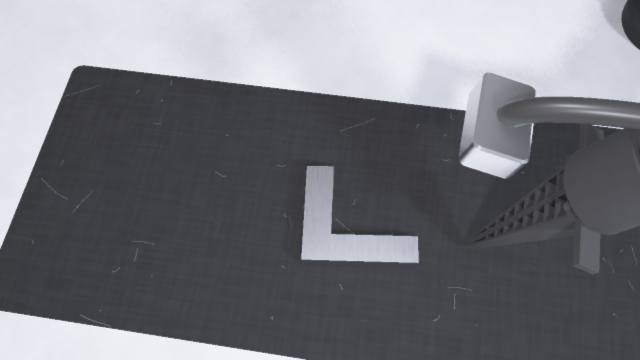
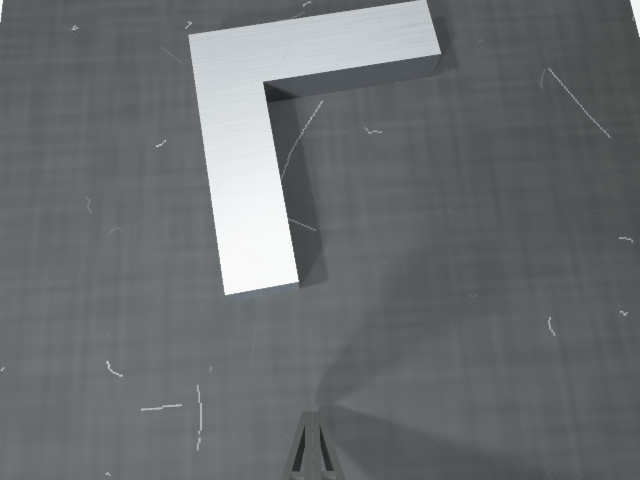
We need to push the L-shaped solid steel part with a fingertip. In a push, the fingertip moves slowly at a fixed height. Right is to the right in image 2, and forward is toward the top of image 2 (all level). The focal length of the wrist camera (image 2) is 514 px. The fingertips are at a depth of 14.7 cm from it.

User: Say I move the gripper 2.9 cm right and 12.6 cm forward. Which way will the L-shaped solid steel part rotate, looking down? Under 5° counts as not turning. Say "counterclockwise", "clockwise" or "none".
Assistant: counterclockwise
